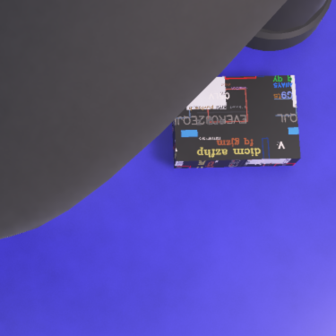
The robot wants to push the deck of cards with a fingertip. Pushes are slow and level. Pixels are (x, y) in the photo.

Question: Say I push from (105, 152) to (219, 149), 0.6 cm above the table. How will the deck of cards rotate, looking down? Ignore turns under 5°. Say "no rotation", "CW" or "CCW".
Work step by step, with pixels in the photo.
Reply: In the photo, it goes mostly right.
The center of mass is at (233, 122).
The push's line passes below the center of mass.
Pushing right, below the center of mass, turns it counterclockwise.
Answer: CCW
